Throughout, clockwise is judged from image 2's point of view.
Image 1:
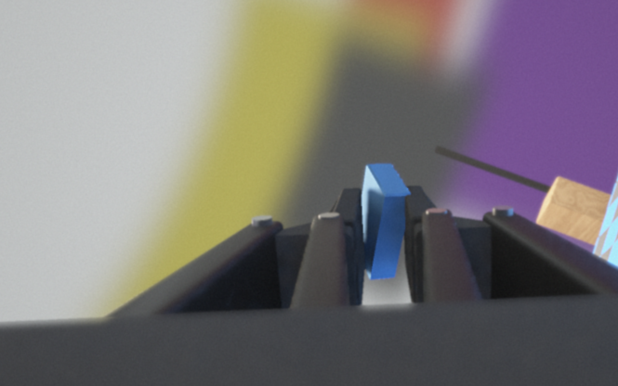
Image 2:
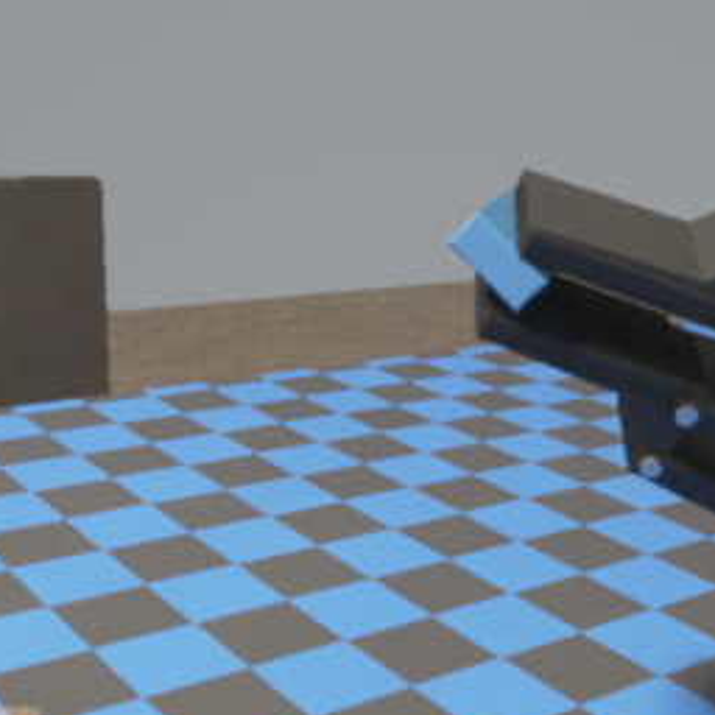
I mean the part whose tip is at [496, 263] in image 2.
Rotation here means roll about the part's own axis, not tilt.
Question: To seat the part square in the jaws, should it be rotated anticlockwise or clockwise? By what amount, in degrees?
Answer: Anticlockwise, 16.5 deg
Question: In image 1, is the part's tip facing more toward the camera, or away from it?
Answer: Away
